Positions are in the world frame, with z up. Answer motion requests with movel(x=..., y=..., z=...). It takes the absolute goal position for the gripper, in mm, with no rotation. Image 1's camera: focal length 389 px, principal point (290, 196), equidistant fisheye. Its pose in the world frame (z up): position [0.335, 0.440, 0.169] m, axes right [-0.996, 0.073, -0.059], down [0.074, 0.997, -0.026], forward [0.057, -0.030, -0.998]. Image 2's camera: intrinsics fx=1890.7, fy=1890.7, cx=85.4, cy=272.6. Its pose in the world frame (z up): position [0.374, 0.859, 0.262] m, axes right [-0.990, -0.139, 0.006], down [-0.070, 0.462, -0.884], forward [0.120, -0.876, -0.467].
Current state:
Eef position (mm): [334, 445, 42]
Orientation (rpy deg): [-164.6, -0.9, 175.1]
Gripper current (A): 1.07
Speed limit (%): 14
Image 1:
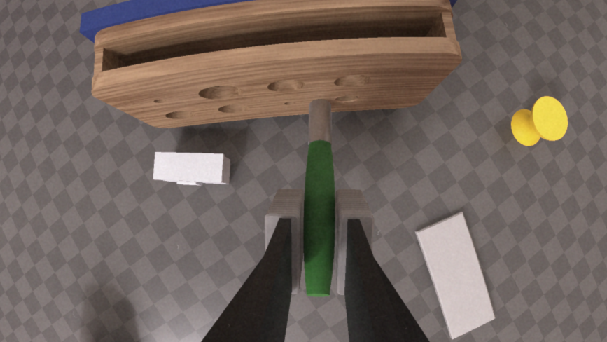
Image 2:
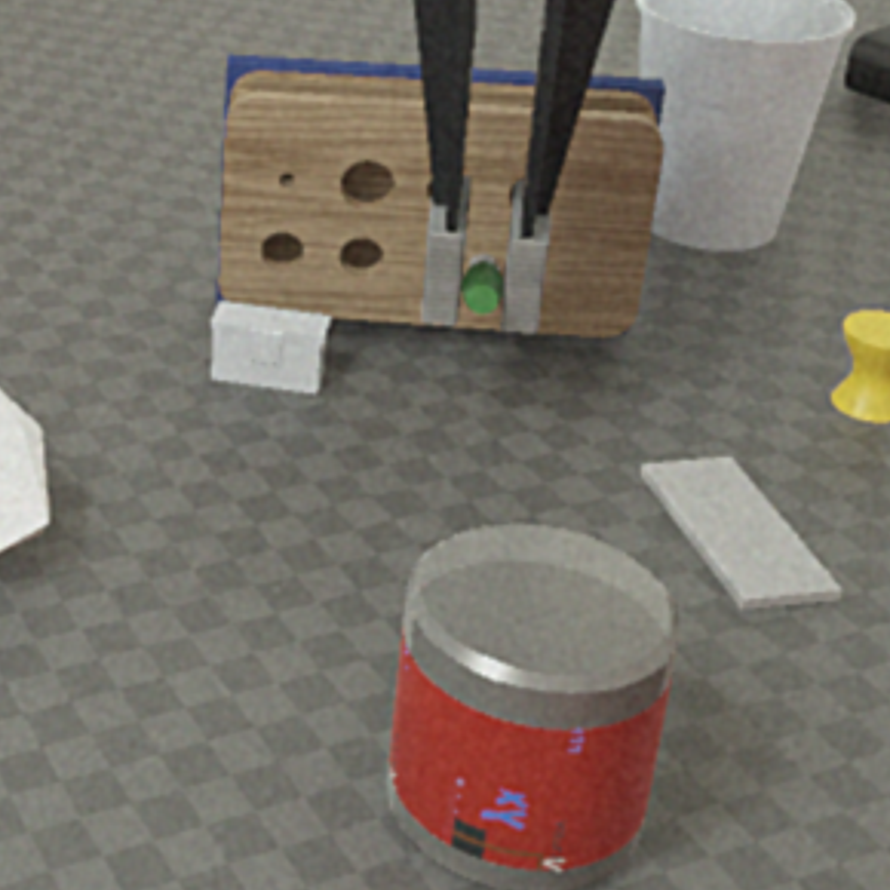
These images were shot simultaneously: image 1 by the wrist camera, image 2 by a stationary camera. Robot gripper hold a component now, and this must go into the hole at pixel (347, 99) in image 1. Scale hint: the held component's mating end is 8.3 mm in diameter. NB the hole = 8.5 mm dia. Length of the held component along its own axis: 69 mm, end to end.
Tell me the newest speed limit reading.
14%
